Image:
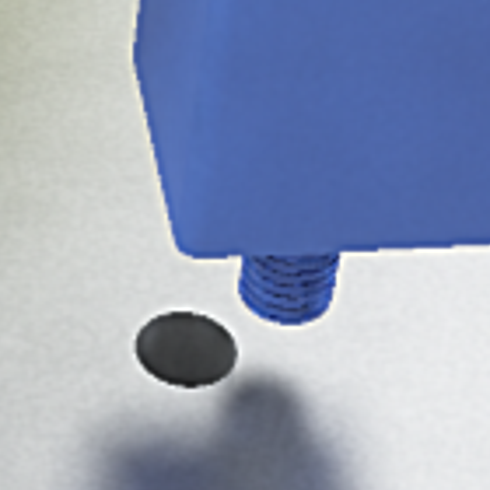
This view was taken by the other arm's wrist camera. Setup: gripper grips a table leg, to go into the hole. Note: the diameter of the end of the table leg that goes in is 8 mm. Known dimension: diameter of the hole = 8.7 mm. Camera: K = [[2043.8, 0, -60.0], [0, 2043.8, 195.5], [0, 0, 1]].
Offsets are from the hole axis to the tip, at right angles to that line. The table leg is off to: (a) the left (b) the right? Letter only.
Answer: b

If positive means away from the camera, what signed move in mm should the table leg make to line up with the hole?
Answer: -2 mm

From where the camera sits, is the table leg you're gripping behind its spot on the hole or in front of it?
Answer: Behind
